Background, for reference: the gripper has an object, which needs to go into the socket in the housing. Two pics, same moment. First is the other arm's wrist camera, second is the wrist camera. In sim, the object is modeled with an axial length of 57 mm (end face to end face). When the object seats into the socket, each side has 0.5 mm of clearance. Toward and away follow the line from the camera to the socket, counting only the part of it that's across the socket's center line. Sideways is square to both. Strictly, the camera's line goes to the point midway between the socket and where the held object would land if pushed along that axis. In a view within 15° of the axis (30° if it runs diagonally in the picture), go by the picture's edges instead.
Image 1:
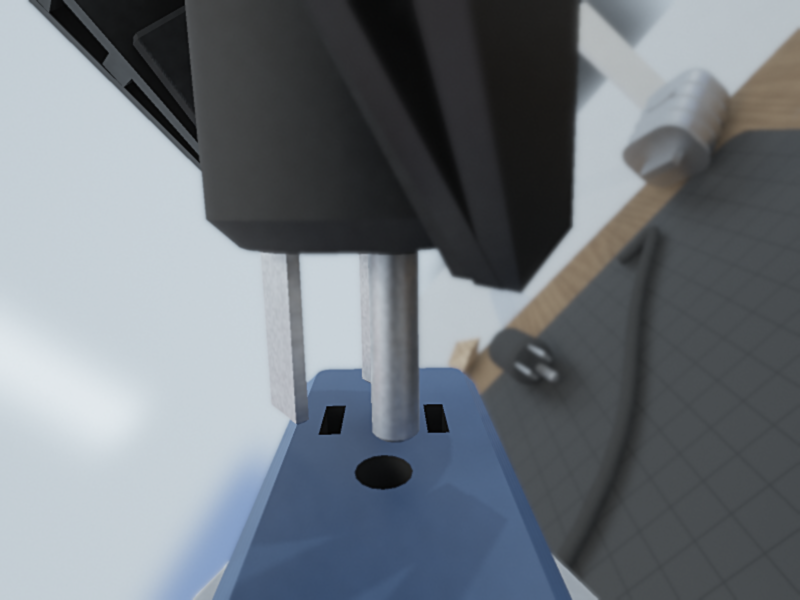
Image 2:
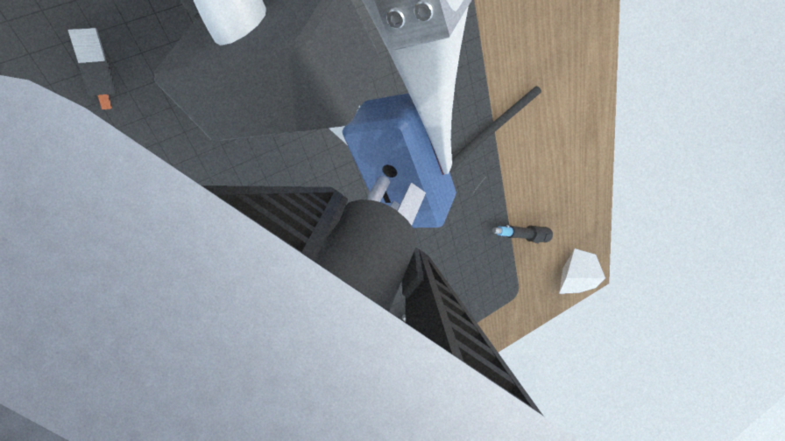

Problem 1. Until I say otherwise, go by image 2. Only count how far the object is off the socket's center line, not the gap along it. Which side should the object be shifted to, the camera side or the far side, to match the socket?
The far side, 1.7 mm.

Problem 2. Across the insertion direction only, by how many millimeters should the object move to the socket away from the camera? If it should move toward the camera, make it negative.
+1.7 mm

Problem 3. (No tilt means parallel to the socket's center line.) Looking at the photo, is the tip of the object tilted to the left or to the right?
To the left.

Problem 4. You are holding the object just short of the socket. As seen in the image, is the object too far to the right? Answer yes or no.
Yes

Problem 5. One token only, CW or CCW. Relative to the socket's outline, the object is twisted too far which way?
CCW

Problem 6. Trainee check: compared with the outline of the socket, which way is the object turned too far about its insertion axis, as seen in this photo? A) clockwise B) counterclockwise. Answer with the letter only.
B
